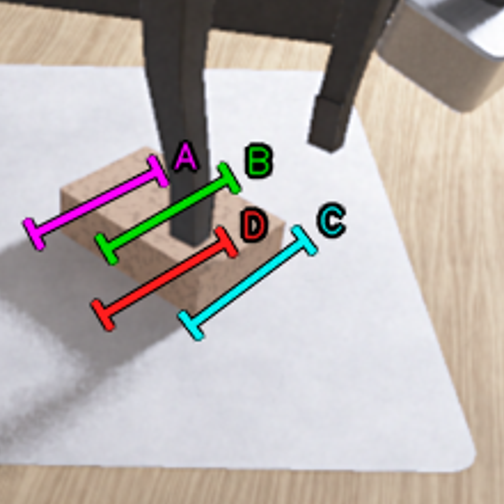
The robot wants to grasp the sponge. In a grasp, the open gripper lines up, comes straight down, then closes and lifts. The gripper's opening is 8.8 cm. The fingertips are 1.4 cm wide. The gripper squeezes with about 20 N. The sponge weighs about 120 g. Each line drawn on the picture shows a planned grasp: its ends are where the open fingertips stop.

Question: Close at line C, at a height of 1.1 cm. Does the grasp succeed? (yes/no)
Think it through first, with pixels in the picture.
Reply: Open fingertips: (190, 325) and (304, 240)
Way in: clear.
The fingers overlap it by 1.5 cm from their tips.
They meet a corner or a slope.
That's too steep for friction to hold.
Answer: no
